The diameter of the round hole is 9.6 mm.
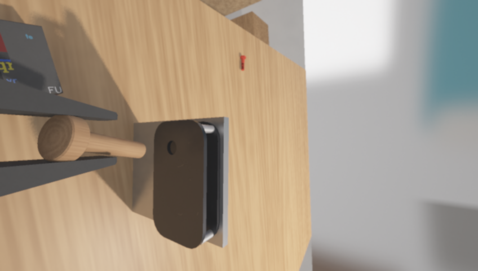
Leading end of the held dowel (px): (139, 150)
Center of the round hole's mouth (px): (171, 147)
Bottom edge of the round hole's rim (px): (171, 154)
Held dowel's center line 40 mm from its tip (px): (57, 136)
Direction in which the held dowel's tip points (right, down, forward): [0.25, 0.20, 0.95]
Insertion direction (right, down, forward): [0.54, 0.02, 0.84]
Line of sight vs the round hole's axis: 52 degrees
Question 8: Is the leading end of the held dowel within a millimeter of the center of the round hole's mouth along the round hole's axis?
No
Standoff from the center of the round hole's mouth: 21.6 mm
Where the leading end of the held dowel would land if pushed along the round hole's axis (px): (171, 148)
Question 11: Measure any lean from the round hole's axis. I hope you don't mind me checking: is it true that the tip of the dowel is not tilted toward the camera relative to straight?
Yes
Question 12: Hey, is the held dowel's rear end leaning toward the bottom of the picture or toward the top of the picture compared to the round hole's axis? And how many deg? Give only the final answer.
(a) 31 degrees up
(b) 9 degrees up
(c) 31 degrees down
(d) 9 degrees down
b
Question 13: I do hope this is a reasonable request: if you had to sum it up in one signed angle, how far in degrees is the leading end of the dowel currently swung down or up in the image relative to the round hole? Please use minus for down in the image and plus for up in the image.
-9°
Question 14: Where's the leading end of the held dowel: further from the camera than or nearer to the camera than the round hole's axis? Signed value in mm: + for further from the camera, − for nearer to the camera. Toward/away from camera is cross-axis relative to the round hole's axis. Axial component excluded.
0.5
